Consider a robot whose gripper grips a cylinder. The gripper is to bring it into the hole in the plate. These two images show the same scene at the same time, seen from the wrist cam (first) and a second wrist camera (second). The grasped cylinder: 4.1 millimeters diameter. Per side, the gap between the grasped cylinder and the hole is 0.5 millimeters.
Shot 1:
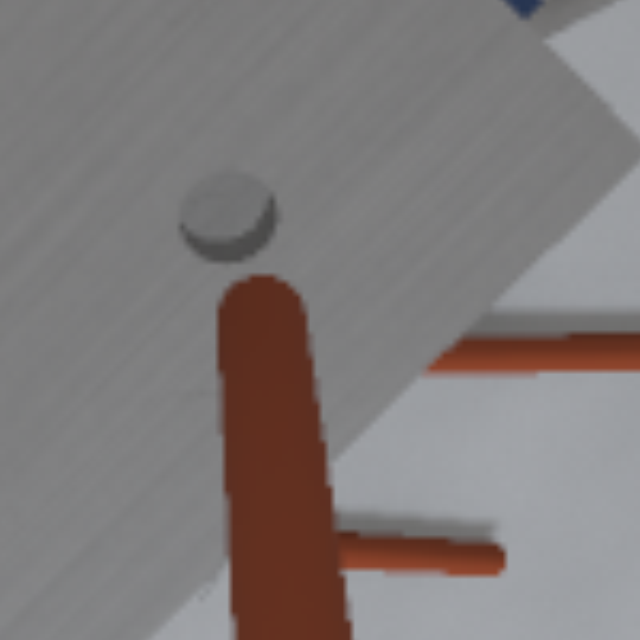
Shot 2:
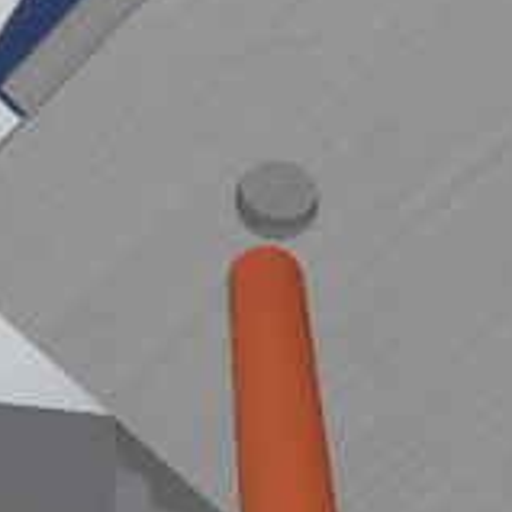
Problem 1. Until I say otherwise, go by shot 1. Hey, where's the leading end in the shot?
(261, 317)
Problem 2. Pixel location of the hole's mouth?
(228, 217)
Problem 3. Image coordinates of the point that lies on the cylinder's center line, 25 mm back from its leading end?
(286, 569)
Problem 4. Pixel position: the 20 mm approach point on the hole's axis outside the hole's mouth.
(283, 361)
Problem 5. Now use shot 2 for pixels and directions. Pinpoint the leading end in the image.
(265, 281)
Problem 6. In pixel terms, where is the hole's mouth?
(277, 201)
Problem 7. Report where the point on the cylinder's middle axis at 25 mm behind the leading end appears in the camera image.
(286, 497)
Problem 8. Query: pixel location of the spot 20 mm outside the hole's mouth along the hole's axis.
(255, 337)
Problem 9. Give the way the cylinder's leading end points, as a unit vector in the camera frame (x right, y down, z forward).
[-0.03, -0.49, 0.87]
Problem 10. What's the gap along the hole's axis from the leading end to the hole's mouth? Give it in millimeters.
13.5 mm
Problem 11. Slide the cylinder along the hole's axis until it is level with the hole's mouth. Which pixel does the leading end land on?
(278, 195)
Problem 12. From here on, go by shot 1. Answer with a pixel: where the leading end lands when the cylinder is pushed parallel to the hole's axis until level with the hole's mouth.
(226, 224)
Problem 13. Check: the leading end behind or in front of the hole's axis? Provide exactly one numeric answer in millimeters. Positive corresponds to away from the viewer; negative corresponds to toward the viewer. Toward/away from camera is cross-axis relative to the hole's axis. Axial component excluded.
0.3
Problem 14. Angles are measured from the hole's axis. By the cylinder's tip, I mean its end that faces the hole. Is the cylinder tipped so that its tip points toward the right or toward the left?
Its tip points toward the right.
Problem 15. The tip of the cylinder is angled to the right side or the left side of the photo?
It is angled to the right side.
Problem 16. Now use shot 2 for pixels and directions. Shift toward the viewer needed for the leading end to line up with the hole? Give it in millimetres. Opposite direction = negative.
-0.4
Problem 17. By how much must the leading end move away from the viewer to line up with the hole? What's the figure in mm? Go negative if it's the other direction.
0.4
